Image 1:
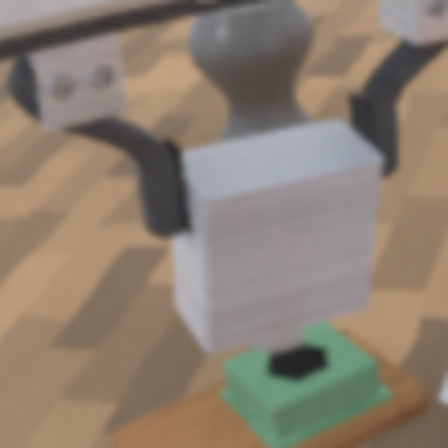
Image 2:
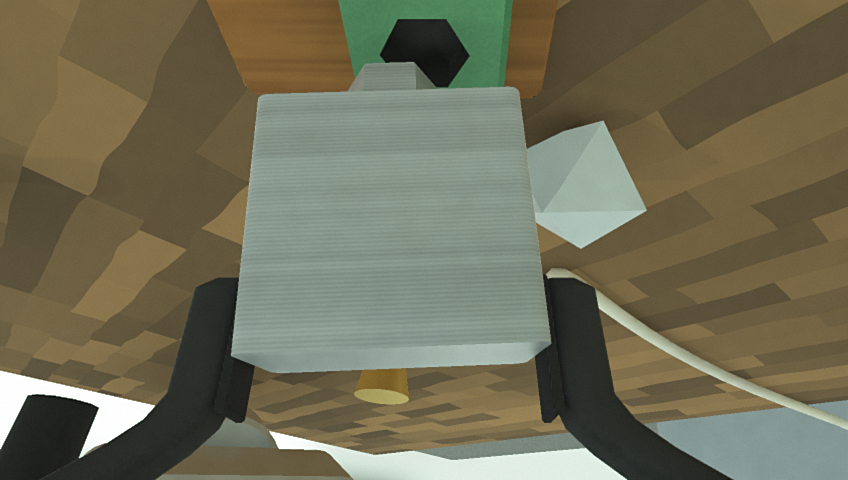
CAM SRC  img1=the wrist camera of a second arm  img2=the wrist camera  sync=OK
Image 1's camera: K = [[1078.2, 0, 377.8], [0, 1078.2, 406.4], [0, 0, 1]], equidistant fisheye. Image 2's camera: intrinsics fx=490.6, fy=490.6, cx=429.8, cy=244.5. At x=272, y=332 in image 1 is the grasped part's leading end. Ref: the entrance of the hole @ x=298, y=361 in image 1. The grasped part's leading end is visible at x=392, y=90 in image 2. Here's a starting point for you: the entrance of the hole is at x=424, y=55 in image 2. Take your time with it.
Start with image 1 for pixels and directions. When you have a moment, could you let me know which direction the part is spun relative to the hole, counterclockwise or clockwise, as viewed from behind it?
Clockwise

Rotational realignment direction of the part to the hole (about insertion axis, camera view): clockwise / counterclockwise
counterclockwise

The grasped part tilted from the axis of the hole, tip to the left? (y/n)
yes

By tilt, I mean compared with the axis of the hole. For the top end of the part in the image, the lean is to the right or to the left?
right

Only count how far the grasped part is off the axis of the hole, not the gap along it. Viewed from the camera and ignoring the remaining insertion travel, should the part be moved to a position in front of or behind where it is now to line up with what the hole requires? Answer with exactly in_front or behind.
behind

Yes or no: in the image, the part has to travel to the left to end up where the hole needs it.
No

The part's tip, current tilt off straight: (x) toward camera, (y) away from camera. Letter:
y
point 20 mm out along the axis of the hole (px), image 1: x=285, y=295
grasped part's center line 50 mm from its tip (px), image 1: x=276, y=158
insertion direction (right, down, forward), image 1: [0.12, 0.80, 0.60]
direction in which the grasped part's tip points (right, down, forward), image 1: [-0.08, 0.73, 0.68]
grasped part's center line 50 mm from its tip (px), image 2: x=396, y=357
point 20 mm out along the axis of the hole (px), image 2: x=415, y=126
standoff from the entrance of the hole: 11.2 mm
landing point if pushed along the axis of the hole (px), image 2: x=398, y=53
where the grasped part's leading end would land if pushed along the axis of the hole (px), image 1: x=279, y=368
